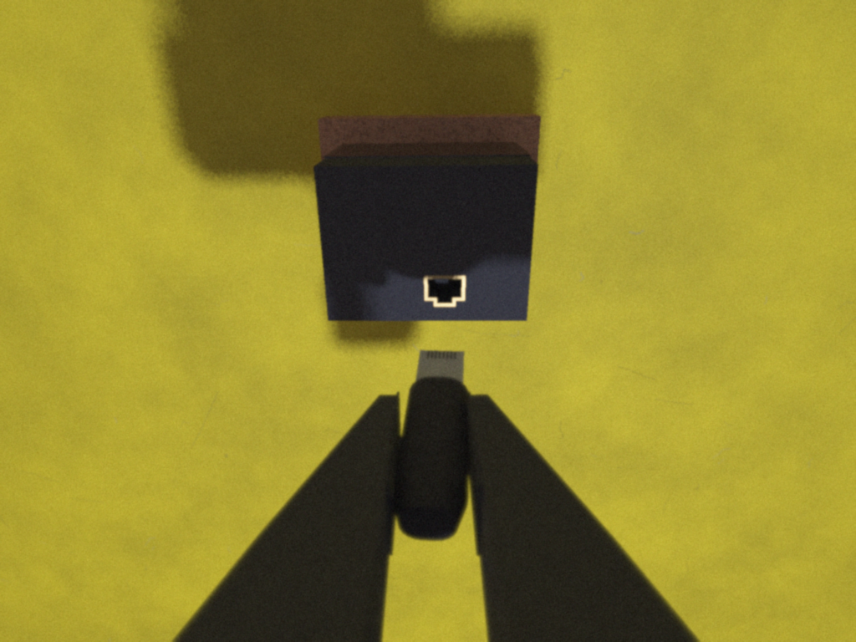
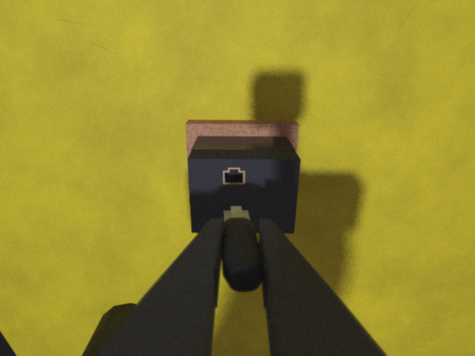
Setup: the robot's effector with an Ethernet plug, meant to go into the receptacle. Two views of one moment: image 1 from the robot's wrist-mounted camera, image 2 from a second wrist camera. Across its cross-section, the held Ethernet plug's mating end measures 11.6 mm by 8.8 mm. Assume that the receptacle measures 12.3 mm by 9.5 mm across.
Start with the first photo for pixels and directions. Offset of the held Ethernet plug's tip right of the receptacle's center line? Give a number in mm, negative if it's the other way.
-1.1
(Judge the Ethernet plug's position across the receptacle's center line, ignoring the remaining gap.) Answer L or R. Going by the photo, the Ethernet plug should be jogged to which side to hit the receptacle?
R
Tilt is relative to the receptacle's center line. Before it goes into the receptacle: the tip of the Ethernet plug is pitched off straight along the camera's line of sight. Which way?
Toward the lens
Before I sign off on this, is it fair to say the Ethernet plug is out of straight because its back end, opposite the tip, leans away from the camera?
Yes
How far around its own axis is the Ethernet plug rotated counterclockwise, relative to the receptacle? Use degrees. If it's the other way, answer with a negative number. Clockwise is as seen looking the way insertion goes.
0
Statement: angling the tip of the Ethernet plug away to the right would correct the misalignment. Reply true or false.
false
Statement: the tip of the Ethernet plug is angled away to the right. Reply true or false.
true
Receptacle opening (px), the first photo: (444, 288)
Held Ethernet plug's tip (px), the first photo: (442, 360)
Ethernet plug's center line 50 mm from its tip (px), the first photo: (428, 513)
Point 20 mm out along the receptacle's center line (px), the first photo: (445, 310)
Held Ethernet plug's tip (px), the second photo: (235, 216)
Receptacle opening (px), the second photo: (233, 177)
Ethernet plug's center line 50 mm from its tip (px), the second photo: (244, 275)
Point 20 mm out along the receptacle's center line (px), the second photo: (233, 189)
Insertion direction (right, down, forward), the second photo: [0.00, -0.37, 0.93]
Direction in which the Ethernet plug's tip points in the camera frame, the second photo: [-0.05, -0.27, 0.96]
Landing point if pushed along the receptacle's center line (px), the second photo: (235, 177)
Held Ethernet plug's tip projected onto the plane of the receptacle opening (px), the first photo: (441, 288)
